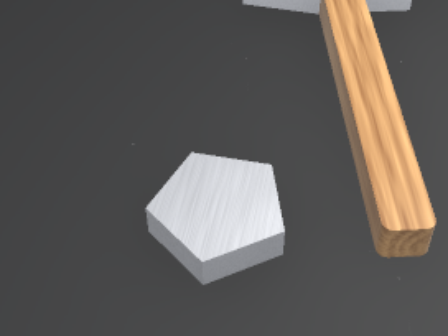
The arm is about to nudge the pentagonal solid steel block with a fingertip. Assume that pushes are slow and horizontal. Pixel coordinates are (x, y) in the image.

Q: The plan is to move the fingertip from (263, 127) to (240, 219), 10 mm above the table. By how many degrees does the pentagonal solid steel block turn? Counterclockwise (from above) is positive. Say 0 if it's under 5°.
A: -25
